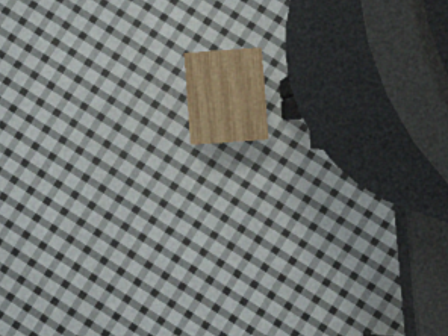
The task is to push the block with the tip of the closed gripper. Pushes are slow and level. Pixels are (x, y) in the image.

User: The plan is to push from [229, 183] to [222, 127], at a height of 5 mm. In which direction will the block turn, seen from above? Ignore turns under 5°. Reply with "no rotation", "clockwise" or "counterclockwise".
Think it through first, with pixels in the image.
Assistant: In the image, it goes mostly up.
The center of mass is at [222, 100]. Projected to the push's height, it's at [219, 104].
The push's line passes through the center of mass.
Pushing up, through the center of mass, slides it with almost no turn.
Answer: no rotation
